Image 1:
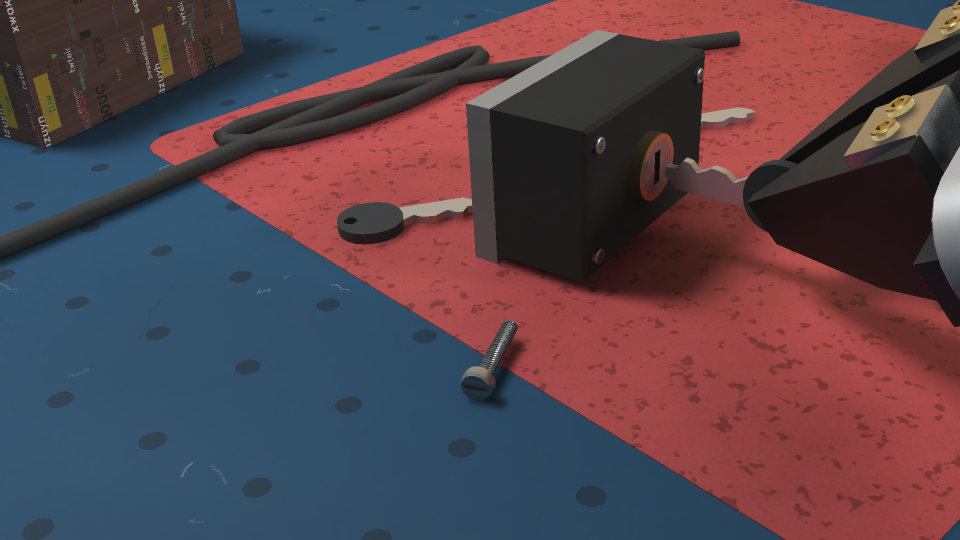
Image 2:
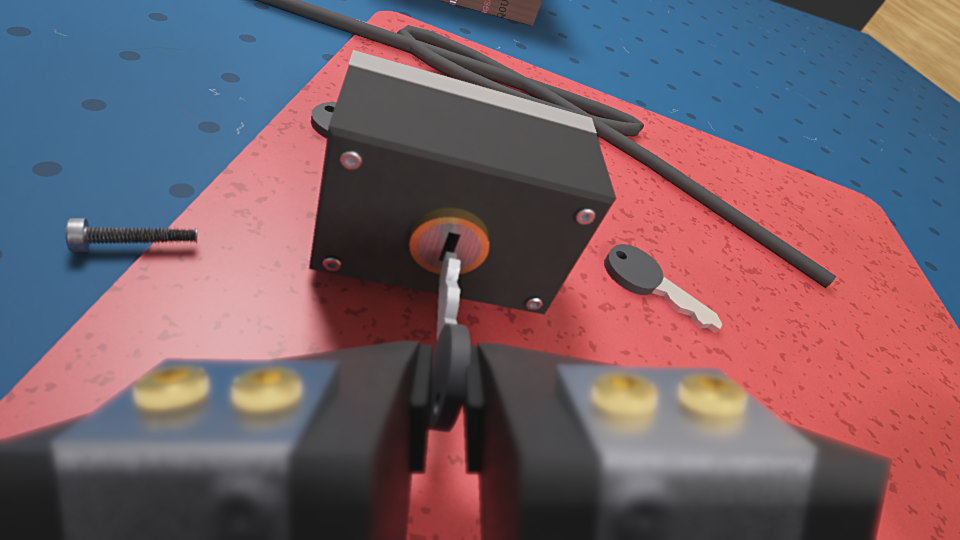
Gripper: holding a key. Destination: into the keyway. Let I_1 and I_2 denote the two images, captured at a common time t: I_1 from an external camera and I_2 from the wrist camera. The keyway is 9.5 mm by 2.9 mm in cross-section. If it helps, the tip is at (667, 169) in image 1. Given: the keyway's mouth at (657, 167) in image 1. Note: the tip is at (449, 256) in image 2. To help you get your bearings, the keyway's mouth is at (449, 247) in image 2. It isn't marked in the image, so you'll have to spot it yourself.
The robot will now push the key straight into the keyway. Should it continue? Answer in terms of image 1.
Yes. It's lined up and straight, so slide it straight in.

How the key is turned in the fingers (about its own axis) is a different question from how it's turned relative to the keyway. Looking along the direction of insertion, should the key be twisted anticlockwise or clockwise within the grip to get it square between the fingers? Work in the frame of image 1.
anticlockwise

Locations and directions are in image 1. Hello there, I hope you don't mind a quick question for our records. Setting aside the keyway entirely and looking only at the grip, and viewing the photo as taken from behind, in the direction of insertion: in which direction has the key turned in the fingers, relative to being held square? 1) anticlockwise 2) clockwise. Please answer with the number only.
2
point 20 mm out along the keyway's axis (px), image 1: (726, 184)
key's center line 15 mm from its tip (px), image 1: (719, 182)
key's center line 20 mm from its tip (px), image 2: (448, 326)
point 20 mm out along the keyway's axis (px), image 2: (447, 314)
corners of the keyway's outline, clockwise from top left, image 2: (448, 231), (461, 234), (449, 262), (438, 260)
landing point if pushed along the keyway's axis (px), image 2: (450, 247)
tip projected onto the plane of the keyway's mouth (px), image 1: (657, 167)
